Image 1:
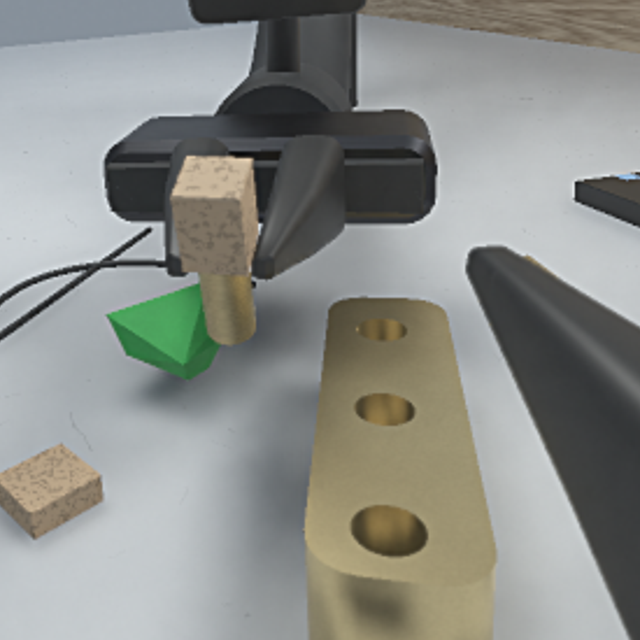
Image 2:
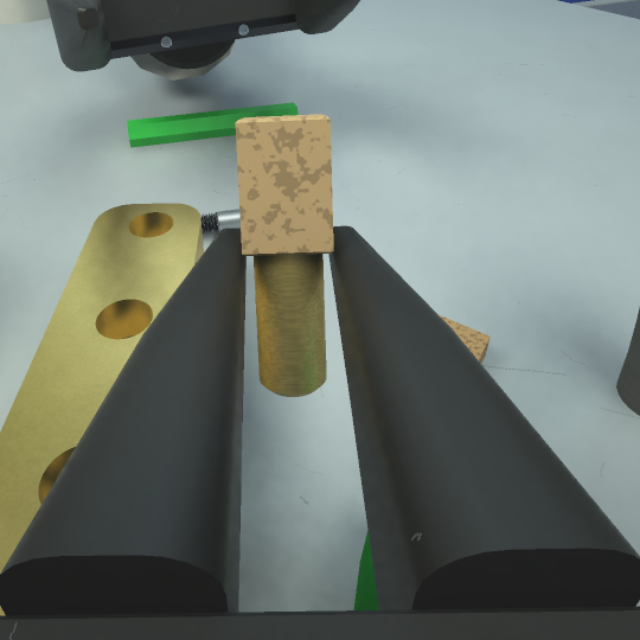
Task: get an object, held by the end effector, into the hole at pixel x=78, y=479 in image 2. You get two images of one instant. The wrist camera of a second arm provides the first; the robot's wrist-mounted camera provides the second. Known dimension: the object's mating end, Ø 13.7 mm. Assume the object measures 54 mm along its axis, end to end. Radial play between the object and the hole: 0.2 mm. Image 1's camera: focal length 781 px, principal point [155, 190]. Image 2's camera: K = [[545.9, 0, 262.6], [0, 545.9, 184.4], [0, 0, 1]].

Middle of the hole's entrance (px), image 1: [381, 329]
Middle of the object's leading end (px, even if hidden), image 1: [231, 329]
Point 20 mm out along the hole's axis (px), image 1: [381, 264]
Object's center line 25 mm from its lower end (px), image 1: [223, 264]
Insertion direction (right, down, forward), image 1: [0.08, 0.96, 0.28]
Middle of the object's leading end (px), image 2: [293, 383]
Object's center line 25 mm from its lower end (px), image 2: [288, 264]
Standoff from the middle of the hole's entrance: 5.9 mm
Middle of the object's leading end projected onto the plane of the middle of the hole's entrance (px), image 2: [292, 402]
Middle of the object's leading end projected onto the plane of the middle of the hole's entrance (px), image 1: [233, 348]
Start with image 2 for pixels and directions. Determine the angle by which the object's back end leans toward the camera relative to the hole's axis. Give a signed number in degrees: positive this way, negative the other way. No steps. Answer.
-21
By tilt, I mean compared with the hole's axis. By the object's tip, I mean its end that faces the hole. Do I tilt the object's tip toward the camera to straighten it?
No.
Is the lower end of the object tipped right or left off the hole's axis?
Left
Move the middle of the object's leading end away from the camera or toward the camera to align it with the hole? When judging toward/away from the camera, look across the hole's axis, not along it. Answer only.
Toward
